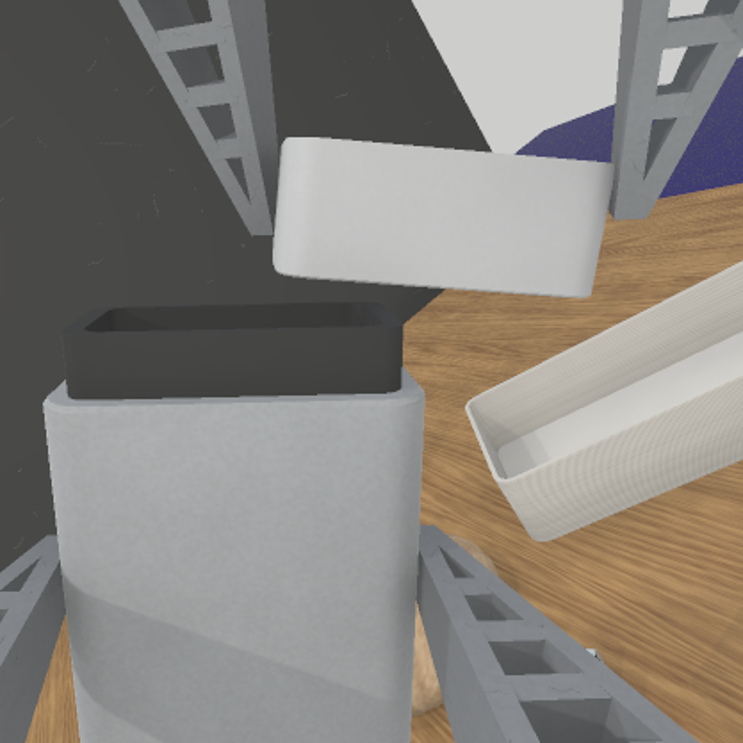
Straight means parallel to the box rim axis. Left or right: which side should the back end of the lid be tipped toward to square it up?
Left
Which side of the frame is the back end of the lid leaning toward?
Right
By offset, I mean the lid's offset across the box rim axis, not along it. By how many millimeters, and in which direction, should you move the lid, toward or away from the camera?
18 mm toward the camera
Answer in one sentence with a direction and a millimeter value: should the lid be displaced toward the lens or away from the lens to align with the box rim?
It should be displaced 18 mm toward the lens.
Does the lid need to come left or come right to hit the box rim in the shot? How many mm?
Left, 26 mm
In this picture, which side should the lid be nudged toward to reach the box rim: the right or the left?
It should be nudged toward the left.
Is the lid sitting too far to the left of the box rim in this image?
No
